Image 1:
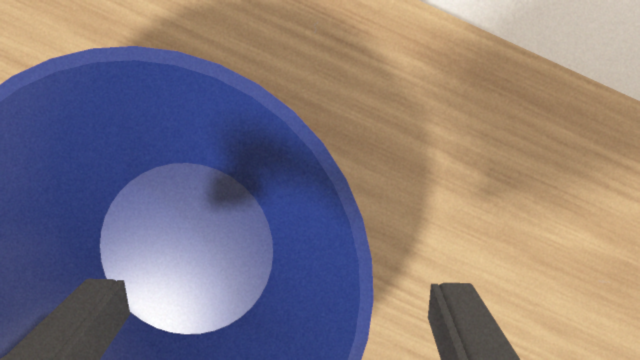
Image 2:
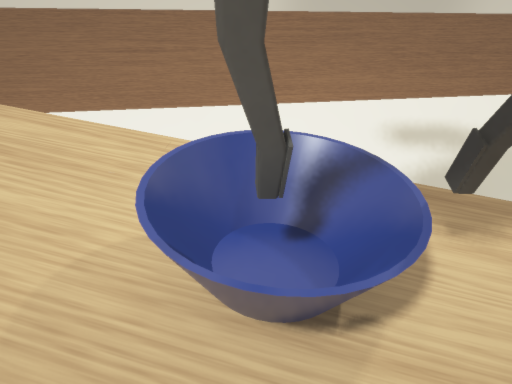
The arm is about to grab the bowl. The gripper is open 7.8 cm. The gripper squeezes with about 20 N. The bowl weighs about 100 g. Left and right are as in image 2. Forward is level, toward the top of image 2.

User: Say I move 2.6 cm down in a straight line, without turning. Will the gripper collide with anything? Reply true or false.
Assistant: false
